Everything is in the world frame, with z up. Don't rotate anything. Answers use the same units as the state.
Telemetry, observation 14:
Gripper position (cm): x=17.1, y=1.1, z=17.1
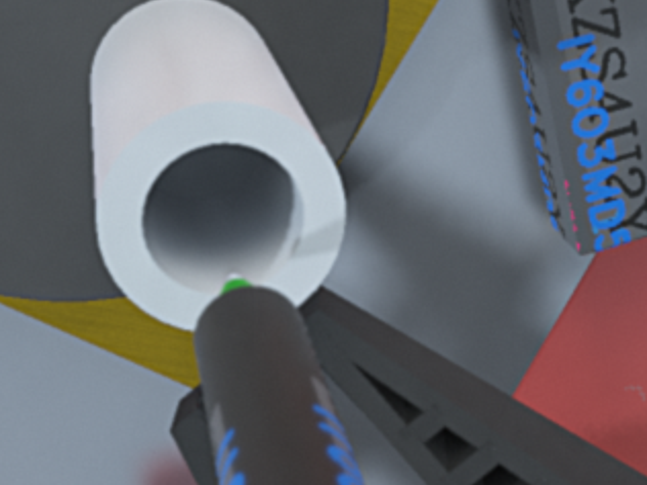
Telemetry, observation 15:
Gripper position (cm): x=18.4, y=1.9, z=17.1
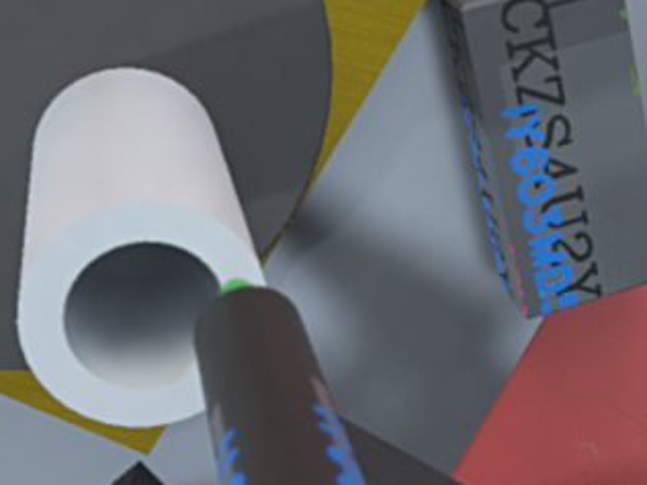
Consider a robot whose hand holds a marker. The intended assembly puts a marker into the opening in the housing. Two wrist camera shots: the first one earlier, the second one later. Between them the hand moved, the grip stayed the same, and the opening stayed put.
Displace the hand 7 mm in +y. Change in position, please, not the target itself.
x=0.0, y=0.7, z=0.0
